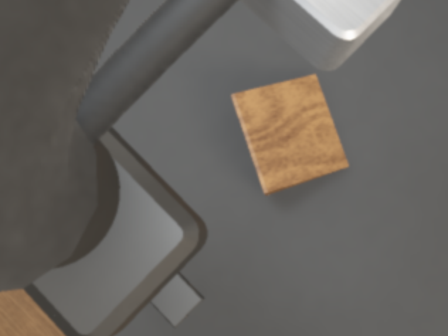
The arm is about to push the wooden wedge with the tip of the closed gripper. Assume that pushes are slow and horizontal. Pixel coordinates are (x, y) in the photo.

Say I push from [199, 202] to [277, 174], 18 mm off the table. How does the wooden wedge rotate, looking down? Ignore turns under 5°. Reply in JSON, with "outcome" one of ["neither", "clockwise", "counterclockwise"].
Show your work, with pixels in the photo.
In the photo, it goes mostly right.
The center of mass is at [279, 136].
The push's line passes below the center of mass.
Pushing right, below the center of mass, turns it counterclockwise.
Answer: {"outcome": "counterclockwise"}
